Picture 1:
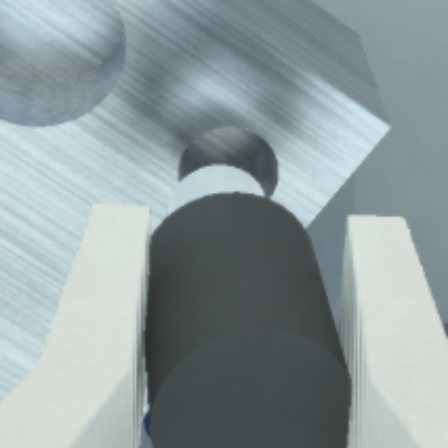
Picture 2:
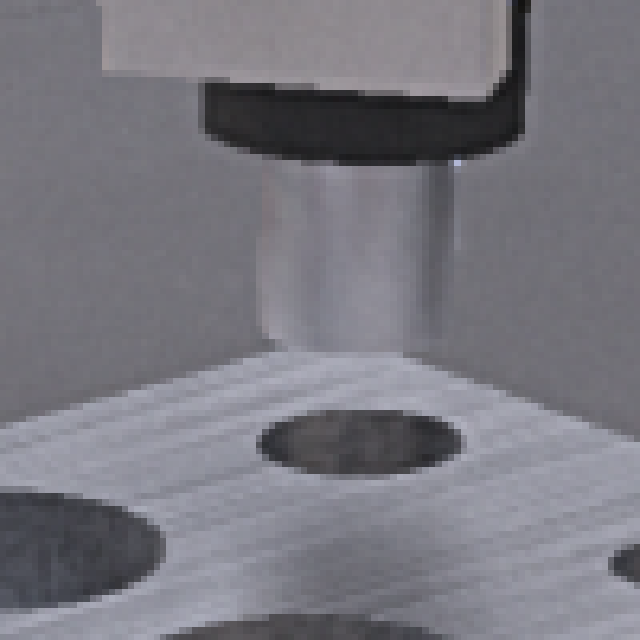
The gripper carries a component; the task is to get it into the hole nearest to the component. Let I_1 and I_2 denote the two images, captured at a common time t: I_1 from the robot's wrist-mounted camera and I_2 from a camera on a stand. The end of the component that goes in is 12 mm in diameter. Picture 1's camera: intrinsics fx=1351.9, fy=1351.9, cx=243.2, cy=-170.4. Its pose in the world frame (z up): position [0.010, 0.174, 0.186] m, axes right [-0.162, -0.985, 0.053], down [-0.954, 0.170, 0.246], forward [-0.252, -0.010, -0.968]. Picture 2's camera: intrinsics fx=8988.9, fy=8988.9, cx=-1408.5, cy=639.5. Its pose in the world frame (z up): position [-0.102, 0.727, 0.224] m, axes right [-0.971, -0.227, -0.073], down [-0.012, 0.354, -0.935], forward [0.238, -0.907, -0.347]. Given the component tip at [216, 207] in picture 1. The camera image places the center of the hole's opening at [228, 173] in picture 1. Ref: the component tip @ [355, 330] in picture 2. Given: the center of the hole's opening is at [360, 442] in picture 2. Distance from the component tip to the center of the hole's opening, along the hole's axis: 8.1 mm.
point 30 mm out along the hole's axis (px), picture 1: [240, 312]
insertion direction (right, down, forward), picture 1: [-0.05, -0.25, 0.97]
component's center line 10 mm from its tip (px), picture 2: [360, 176]
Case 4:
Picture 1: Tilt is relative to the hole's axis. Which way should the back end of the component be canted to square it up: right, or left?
It should be canted left.
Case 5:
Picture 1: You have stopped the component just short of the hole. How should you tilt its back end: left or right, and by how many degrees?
Left, 3.4°
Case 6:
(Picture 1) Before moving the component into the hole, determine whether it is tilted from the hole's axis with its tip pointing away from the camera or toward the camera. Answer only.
toward
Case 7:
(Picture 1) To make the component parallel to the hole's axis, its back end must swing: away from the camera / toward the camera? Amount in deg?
toward, 1.7 degrees
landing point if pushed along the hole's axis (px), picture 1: [214, 174]
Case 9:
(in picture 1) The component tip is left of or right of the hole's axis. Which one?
left
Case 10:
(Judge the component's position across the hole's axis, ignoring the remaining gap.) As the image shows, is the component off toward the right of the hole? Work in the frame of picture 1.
No
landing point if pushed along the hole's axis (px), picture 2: [355, 451]
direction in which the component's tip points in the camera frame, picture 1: [-0.11, -0.27, 0.96]
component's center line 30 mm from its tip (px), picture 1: [244, 367]
